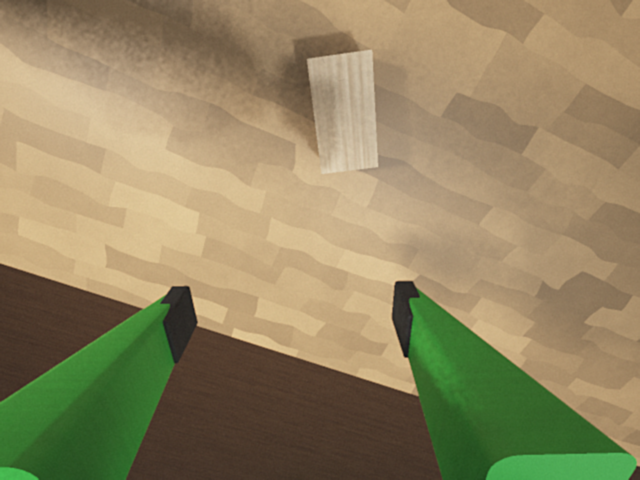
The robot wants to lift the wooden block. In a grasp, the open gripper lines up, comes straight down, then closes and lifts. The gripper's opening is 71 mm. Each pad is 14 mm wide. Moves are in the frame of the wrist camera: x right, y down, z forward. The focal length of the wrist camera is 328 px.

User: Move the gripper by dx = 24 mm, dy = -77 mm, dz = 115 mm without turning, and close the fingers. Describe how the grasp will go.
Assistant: It's held firmly, and lifts cleanly.

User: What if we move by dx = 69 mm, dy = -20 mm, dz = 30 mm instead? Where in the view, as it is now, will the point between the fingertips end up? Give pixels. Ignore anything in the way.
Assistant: [451, 245]

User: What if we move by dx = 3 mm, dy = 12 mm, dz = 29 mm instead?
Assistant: [304, 315]

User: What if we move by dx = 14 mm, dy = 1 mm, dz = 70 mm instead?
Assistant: [328, 281]

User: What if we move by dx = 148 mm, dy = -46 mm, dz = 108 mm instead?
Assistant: [521, 205]
